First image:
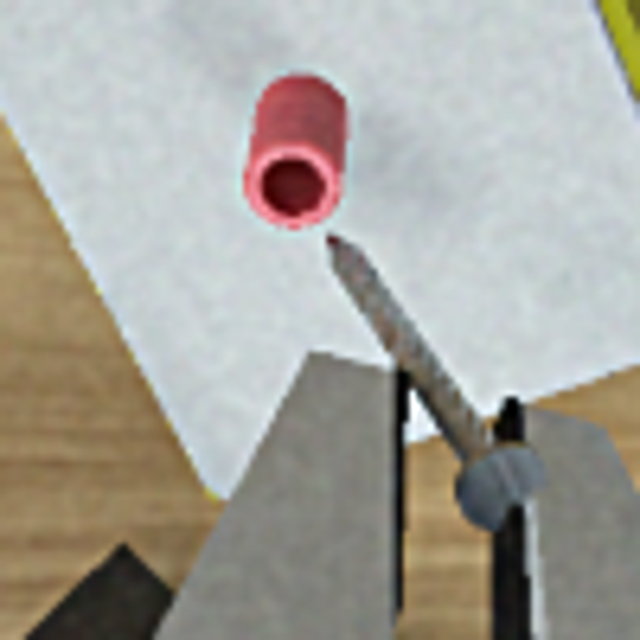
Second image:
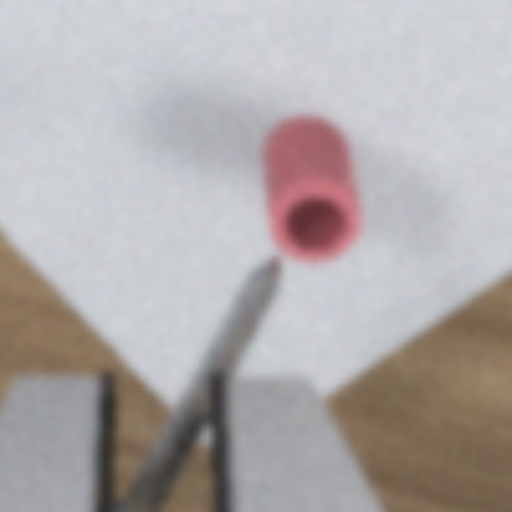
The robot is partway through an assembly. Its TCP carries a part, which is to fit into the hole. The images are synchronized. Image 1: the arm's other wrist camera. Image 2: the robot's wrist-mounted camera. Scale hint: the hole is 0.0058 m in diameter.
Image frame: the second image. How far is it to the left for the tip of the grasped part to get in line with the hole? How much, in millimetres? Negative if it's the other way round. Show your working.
Tip at (278,255), hole at (315,224)
Gap along the axis ≈ 6.5 mm
Pushed straight in, it lands at (274,221)
Its miss has a component of 40.1 px to the left
Scale that way ≈ 10.98 px/mm
Offset = 40.1 / 10.98 = 3.7 mm
So: -3.7

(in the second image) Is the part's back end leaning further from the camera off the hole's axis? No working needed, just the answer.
yes

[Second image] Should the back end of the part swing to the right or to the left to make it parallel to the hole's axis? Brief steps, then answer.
Tip at (278,255)
30 mm back along its center line: (166,461)
If it were straight, that would be at (297,442)
The difference has a component of 132.8 px to the left
At about 13.02 px/mm, that's 132.8 / 13.02 = 10.2 mm
Its back end leans asin(10.2 / 30) = 20° that way, so its tip points to the right
So: right
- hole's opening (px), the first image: (292,187)
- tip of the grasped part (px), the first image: (329,235)
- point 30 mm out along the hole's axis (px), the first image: (267,367)
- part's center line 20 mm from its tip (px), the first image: (408,350)
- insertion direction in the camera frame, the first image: [0.00, -0.45, 0.89]
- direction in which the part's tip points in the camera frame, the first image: [-0.34, -0.42, 0.84]
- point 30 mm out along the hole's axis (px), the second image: (339,399)
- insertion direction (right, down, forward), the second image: [0.00, -0.45, 0.89]
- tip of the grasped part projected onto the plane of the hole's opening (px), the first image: (333,200)

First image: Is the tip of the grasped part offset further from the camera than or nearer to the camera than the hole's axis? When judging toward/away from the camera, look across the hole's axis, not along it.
further
